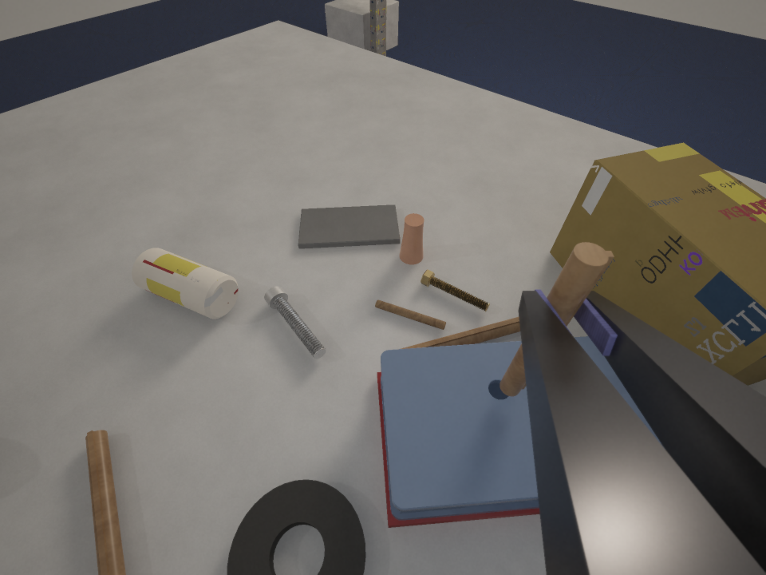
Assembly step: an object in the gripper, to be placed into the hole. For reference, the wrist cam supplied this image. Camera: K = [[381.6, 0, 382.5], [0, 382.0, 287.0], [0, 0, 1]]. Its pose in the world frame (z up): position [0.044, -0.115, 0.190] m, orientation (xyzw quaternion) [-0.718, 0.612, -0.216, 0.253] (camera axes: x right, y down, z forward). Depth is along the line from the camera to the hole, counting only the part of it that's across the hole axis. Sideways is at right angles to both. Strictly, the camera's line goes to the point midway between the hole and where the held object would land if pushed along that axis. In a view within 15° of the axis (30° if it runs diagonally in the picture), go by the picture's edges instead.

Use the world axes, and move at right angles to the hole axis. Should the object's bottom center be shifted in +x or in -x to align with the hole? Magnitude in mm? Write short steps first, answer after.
Move right ≈ -3.1 mm, along [-0.47, -0.88, 0.00]
Move away from the camera ≈ 0.0 mm, along [0.88, -0.47, 0.00]
x: -3.1 × -0.47 + 0.0 × 0.88 = 1.5 mm
=> +x, 1.5 mm
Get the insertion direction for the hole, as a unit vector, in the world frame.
[0.00, 0.00, -1.00]
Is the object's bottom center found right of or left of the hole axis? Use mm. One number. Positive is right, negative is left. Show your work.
Bottom at (509, 386), hole at (499, 389)
Gap along the axis ≈ 7.1 mm
Pushed straight in, it lands at (505, 393)
Its miss has a component of 7.7 px right
Scale that way ≈ 2.46 px/mm
Offset = 7.7 / 2.46 = 3.1 mm
=> 3.1
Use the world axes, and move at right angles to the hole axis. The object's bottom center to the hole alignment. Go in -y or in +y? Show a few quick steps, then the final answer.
Move right ≈ -3.1 mm, along [-0.47, -0.88, 0.00]
Move away from the camera ≈ 0.0 mm, along [0.88, -0.47, 0.00]
y: -3.1 × -0.88 + 0.0 × -0.47 = 2.7 mm
=> +y
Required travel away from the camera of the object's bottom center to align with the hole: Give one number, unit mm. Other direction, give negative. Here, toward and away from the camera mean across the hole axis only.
0.0
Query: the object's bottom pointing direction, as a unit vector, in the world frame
[0.00, 0.00, -1.00]
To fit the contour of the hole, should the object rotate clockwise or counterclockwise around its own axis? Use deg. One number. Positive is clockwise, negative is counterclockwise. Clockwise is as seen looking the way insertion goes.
-4
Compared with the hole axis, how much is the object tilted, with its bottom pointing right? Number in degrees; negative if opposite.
0
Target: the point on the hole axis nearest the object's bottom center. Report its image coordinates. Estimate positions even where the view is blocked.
(503, 382)
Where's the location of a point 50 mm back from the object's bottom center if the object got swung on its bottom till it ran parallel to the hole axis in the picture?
(550, 320)
